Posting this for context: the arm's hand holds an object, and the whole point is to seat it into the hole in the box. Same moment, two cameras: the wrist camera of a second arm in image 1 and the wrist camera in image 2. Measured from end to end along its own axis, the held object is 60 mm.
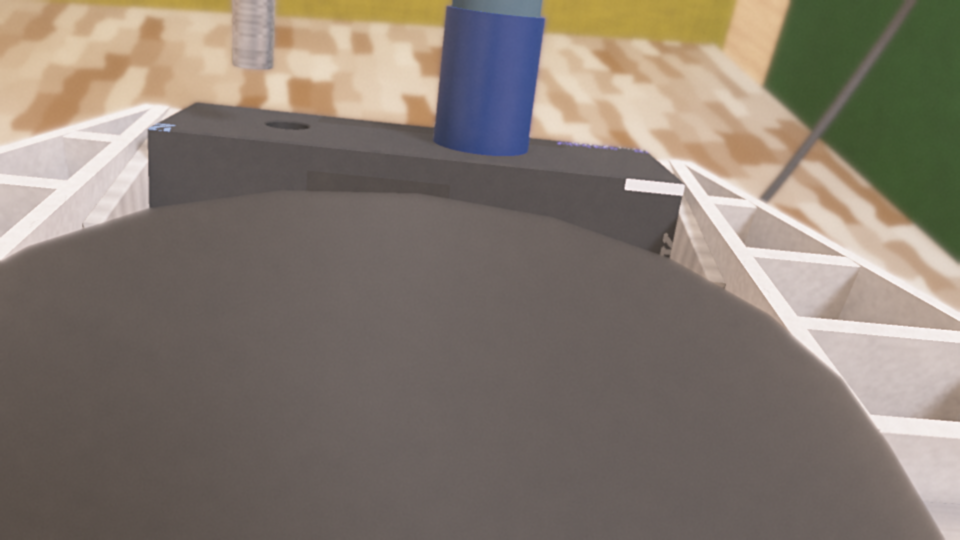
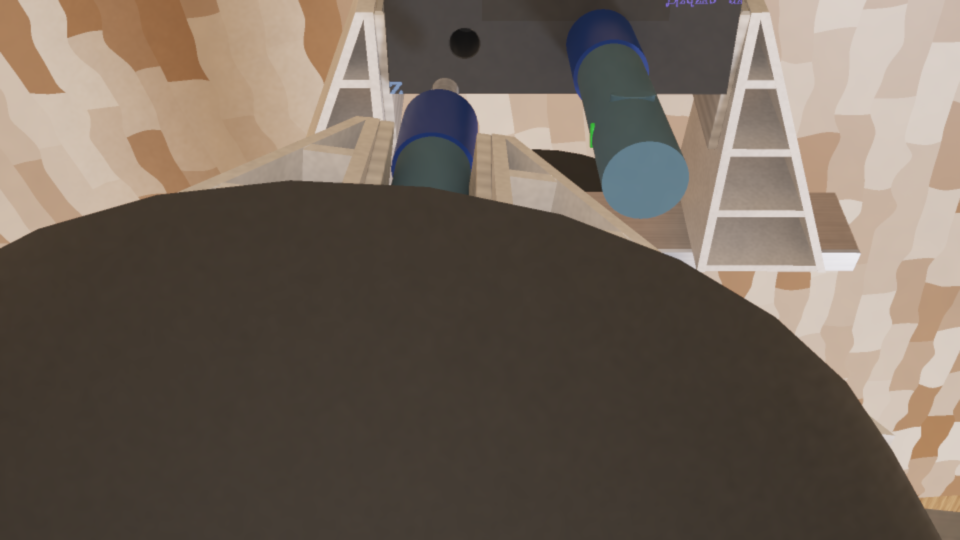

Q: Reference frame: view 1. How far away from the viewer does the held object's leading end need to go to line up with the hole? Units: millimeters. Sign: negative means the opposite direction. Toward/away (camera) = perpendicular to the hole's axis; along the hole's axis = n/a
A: +4.7

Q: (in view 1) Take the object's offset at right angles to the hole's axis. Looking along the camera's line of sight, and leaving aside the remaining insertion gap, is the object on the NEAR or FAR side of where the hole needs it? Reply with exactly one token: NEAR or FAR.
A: NEAR

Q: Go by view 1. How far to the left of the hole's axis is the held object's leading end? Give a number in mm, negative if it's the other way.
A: +3.8

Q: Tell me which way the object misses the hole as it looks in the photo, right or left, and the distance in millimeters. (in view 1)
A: Left, 3.8 millimeters

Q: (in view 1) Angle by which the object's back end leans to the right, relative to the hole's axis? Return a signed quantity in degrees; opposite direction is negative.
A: 0
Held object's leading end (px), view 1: [252, 67]
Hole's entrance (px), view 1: [287, 124]
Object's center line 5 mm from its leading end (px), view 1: [253, 16]
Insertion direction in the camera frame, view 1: [-0.11, 0.94, 0.33]
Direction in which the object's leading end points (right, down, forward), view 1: [-0.11, 0.94, 0.33]
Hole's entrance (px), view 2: [464, 43]
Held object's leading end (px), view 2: [445, 90]
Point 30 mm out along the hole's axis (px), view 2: [457, 119]
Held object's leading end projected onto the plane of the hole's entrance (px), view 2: [447, 75]
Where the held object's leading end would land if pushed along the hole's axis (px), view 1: [251, 131]

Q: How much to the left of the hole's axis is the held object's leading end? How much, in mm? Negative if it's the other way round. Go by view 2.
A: +2.2

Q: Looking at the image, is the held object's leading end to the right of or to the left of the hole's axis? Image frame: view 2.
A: Left
